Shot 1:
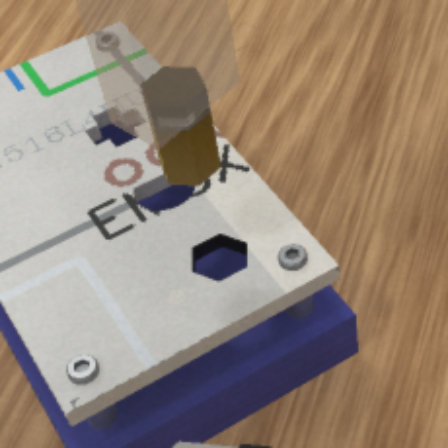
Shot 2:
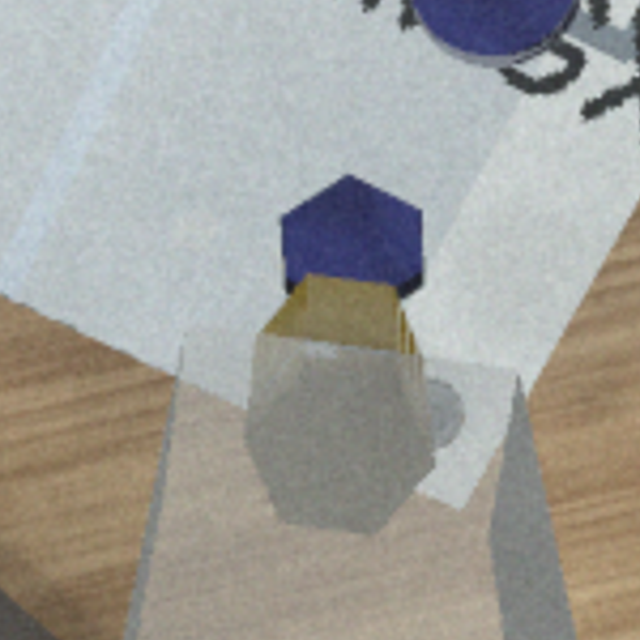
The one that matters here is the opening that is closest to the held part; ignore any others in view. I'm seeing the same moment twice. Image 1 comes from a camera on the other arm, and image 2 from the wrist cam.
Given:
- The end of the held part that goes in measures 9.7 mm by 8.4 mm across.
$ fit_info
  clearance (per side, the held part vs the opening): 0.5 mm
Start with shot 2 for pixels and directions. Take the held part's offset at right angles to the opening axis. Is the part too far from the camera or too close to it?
Too close to the camera, by 1.1 mm.
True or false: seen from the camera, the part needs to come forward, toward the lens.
False
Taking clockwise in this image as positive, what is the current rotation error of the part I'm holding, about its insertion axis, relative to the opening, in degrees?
-19°
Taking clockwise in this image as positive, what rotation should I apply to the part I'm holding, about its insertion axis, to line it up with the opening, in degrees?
+19°
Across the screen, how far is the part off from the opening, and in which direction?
0.8 mm to the left
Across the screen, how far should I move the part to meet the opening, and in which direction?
0.8 mm to the right
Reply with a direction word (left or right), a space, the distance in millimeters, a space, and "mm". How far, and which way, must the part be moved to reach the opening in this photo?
right 0.8 mm
